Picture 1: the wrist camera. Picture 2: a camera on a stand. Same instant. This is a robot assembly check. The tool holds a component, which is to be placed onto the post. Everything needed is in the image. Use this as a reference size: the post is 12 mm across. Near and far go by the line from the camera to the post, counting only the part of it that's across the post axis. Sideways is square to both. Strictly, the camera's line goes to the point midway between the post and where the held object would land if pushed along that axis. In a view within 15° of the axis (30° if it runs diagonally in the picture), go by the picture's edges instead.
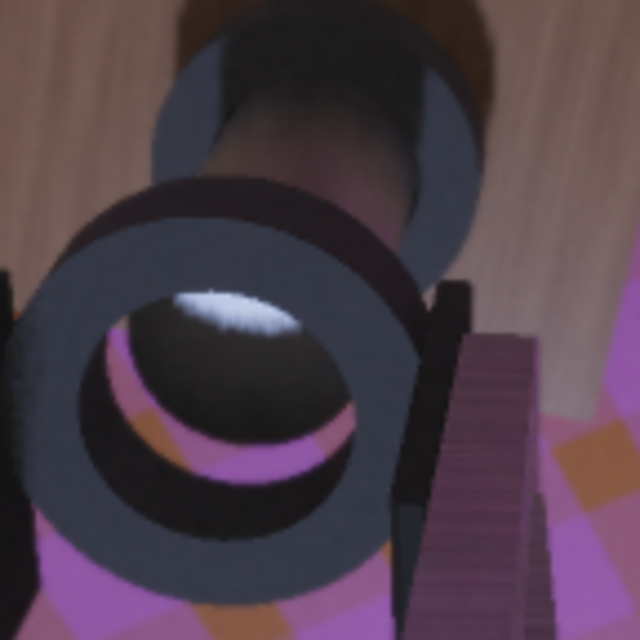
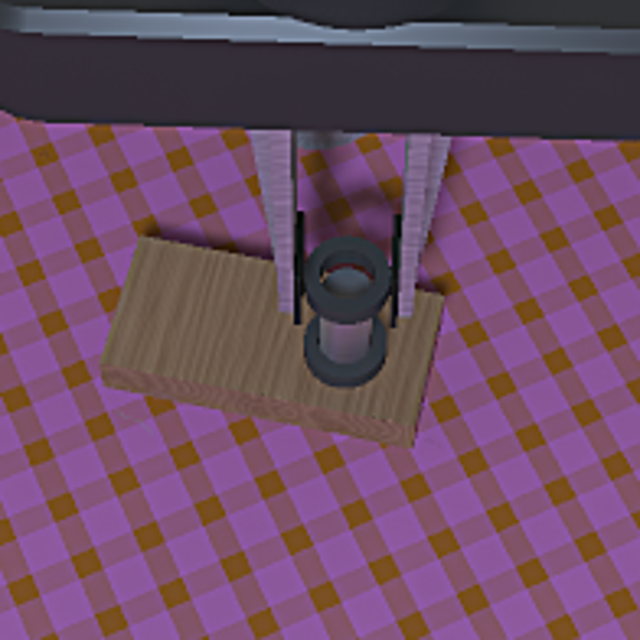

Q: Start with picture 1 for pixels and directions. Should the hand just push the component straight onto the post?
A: Yes. It's lined up and straight, so guide it straight on.
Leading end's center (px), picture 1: (238, 366)
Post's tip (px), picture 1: (247, 338)
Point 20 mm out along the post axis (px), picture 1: (167, 532)
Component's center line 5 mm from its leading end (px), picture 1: (220, 410)
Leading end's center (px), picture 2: (347, 286)
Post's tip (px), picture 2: (346, 291)
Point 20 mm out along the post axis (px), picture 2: (348, 248)
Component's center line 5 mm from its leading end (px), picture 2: (347, 276)
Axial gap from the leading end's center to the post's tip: 3 mm
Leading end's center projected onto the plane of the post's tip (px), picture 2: (346, 292)
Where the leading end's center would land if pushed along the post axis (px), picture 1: (248, 344)
